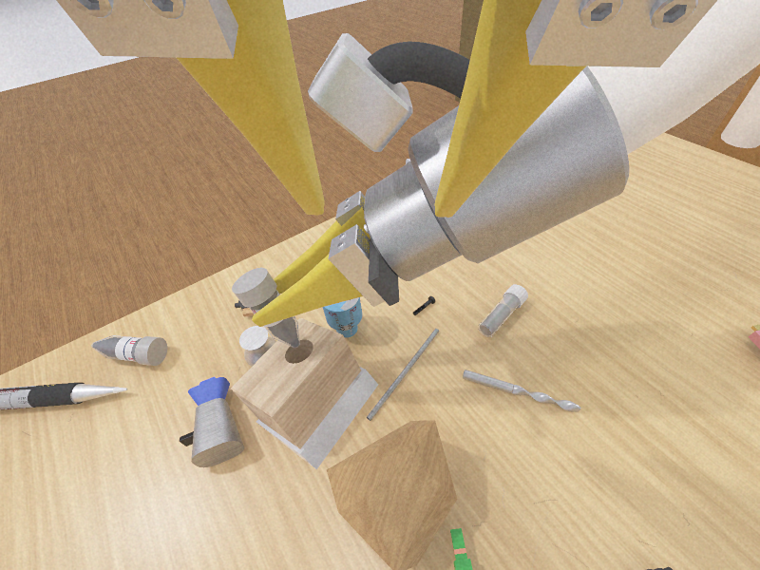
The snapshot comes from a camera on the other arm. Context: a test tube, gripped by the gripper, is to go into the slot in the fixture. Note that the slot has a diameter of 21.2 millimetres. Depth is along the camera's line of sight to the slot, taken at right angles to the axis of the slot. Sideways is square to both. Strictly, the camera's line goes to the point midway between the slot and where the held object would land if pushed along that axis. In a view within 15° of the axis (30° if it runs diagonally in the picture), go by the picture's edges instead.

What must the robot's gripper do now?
Swing the test tube's back end 2° right and 4° towards the camera, pivoting on its tip. Shift the test tube 0.1 cm left and 0.2 cm towards the camera. Then slide it straight in.
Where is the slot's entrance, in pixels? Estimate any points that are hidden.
(299, 351)
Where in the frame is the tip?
(296, 345)
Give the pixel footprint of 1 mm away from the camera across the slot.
0.9
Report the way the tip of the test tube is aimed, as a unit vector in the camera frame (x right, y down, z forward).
[0.34, 0.74, 0.58]
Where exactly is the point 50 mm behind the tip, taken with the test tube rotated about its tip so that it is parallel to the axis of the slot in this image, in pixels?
(263, 294)
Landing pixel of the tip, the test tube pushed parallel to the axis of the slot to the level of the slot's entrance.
(299, 349)
